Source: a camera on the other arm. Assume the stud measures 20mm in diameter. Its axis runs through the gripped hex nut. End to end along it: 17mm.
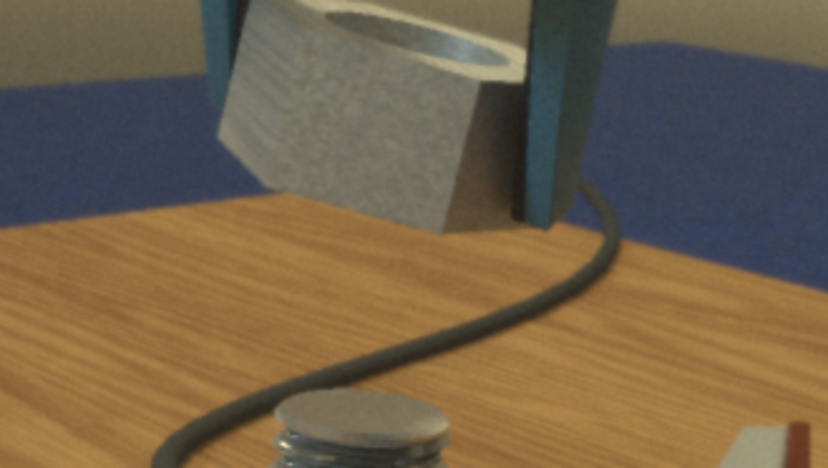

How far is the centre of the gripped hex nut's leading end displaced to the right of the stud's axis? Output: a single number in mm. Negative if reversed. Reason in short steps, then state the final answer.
Leading end at (381,184), stud at (364,410)
Gap along the axis ≈ 26.1 mm
Pushed straight on, it lands at (358,409)
Its miss has a component of 6.8 px left
Scale that way ≈ 9.05 px/mm
Offset = 6.8 / 9.05 = 0.8 mm
Answer: -0.8

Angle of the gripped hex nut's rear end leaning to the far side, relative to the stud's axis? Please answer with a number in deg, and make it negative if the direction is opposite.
-4

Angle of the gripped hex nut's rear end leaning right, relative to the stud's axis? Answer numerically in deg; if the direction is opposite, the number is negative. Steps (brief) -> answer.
Leading end at (381,184)
10 mm back along its center line: (403,99)
If it were straight, that would be at (391,96)
The difference has a component of 12.3 px right
At about 9.3 px/mm, that's 12.3 / 9.3 = 1.3 mm
Its rear end leans asin(1.3 / 10) = 7° that way, so its leading end points left
Answer: 7

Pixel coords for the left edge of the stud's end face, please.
(282,404)

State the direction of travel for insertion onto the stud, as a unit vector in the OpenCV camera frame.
[-0.14, 0.98, 0.16]

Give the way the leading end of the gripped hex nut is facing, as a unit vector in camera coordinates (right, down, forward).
[-0.29, 0.94, 0.19]

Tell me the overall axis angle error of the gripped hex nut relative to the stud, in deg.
9
